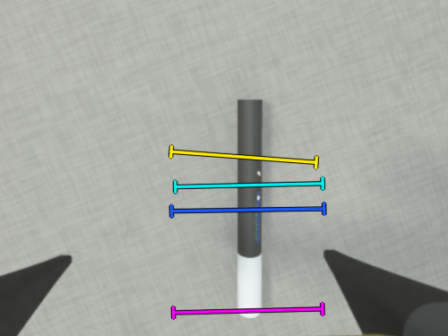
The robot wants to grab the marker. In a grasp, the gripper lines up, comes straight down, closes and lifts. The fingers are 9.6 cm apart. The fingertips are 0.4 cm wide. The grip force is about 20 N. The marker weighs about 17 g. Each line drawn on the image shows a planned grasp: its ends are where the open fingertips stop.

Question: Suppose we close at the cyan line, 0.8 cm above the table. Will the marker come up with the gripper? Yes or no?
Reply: Yes
